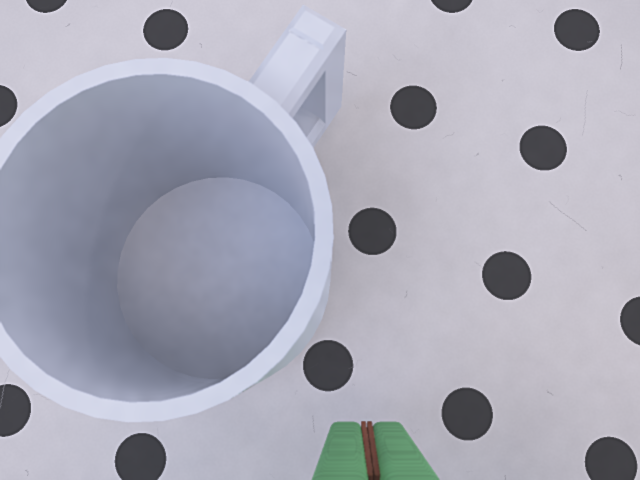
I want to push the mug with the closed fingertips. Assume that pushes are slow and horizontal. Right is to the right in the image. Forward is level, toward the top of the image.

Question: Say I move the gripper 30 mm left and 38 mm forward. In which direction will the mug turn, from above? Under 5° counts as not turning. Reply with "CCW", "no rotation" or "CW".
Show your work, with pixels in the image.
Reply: The push goes from [366, 441] to [249, 290].
In the image, it goes mostly up.
The center of mass is at [211, 243].
The push's line passes through the center of mass.
Pushing up, through the center of mass, slides it with almost no turn.
Answer: no rotation

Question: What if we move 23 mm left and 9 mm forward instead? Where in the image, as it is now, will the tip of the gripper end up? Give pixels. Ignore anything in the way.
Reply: [272, 402]

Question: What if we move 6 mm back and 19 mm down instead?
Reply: [361, 452]
